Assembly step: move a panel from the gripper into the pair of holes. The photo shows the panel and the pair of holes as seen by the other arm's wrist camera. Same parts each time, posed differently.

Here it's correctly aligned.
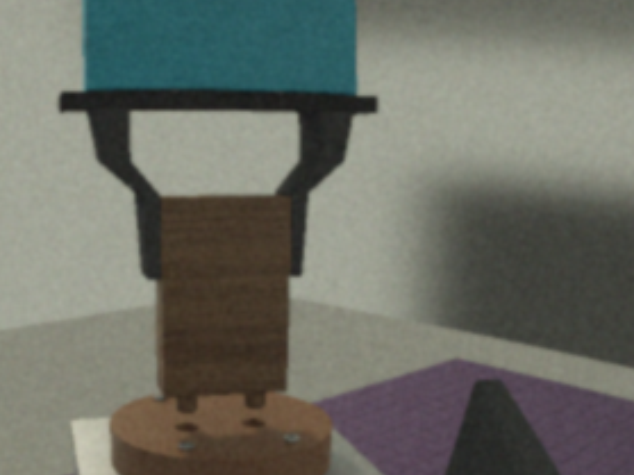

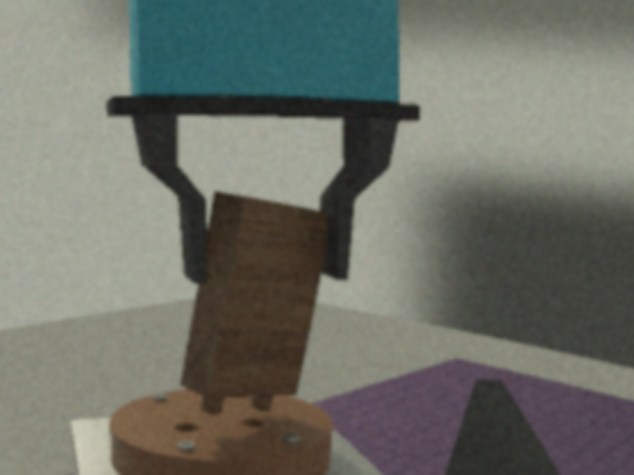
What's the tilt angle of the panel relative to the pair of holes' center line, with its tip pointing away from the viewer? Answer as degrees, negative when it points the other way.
-3

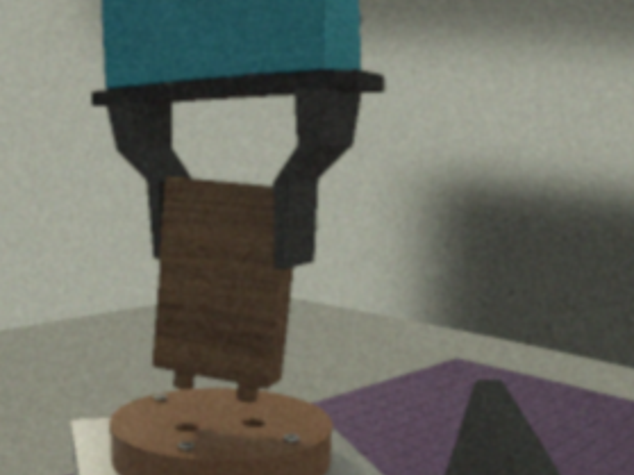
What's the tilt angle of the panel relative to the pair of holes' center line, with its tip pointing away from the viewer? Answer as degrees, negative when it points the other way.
-1

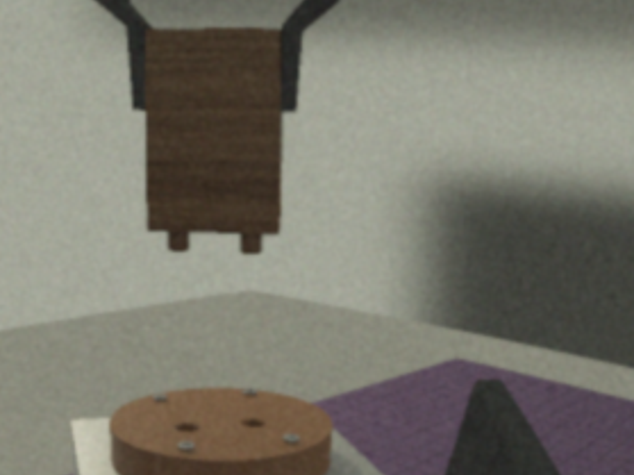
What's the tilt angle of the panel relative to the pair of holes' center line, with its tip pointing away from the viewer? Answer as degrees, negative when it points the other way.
2

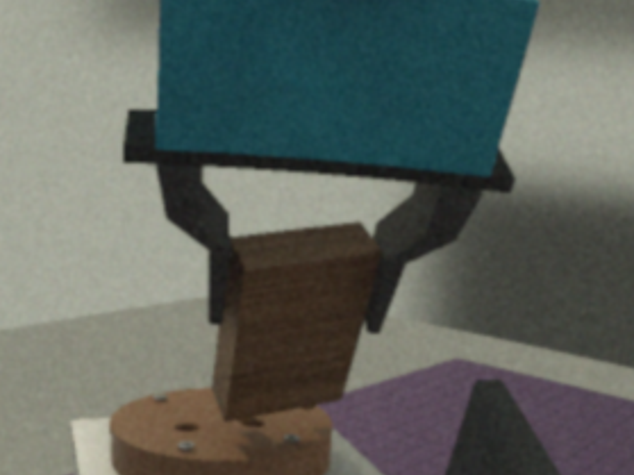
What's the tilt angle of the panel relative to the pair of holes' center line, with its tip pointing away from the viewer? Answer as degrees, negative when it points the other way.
31

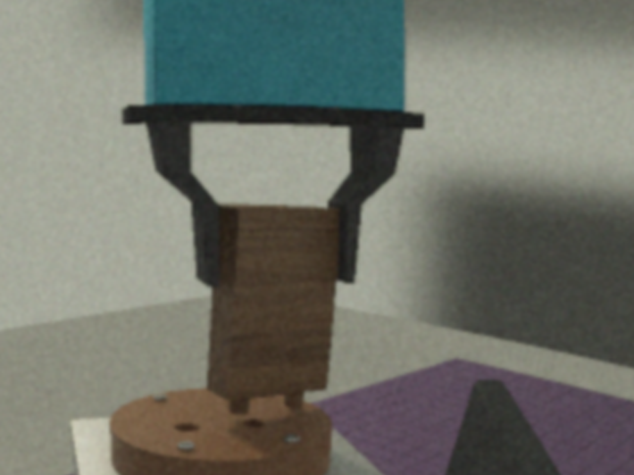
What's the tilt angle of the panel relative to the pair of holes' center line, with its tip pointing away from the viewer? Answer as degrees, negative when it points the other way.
0

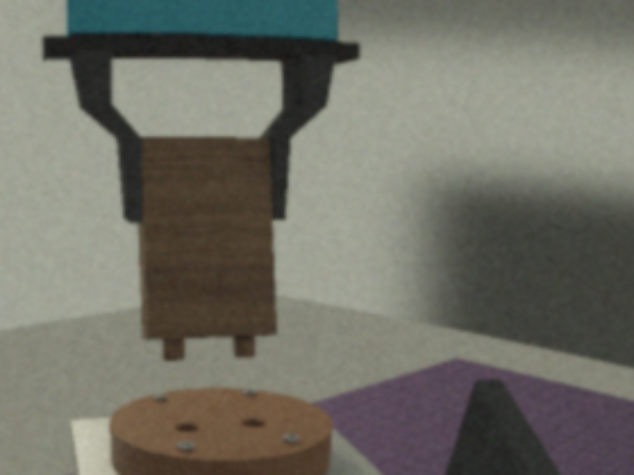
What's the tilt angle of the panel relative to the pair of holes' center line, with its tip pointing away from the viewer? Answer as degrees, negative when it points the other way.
-12

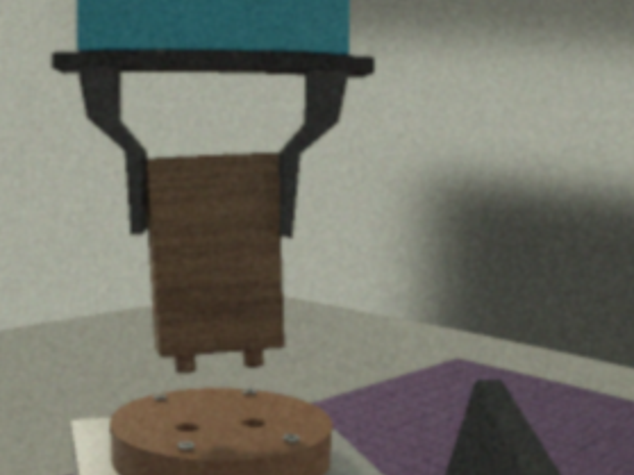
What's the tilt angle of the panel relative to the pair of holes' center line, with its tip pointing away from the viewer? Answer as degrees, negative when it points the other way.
-1
